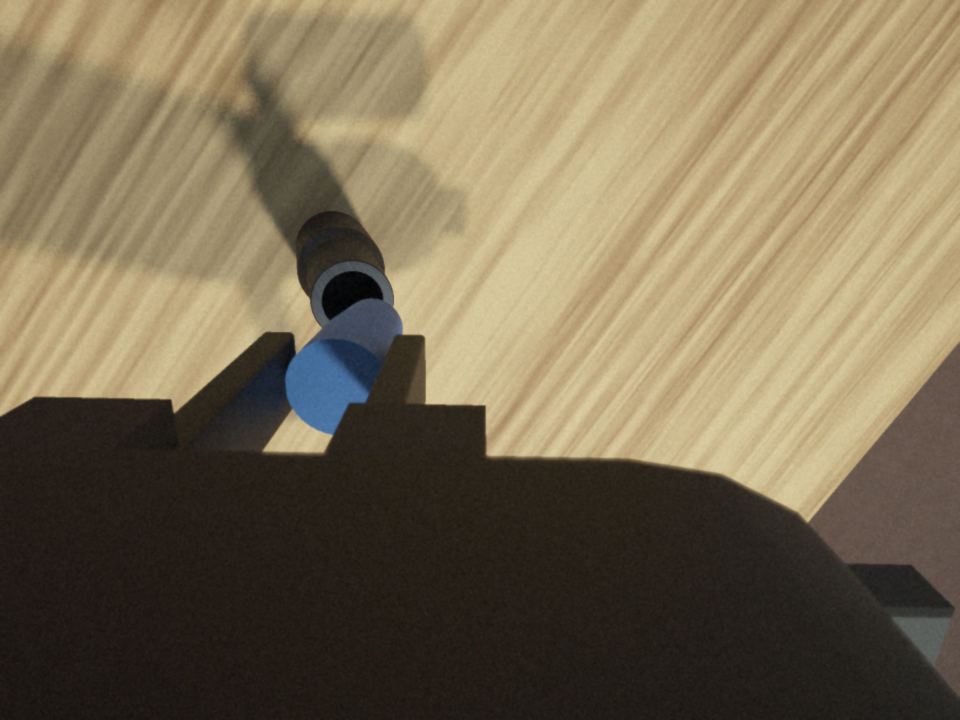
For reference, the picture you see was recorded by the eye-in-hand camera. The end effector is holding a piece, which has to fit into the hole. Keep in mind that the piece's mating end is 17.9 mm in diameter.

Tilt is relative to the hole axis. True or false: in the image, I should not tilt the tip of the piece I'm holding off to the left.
False
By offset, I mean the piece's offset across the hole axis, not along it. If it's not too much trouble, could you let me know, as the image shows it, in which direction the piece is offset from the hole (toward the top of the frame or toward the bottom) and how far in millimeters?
Toward the top of the frame, 3.4 mm
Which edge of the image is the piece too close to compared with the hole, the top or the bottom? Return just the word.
top
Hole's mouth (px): (353, 301)
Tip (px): (373, 327)
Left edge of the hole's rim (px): (321, 303)
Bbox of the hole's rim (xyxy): [321, 270, 383, 330]
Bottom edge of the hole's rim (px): (355, 330)
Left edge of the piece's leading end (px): (343, 327)
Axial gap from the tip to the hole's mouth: 38.4 mm
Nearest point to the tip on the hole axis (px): (367, 341)
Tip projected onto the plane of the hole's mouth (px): (357, 289)
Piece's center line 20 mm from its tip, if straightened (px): (385, 355)
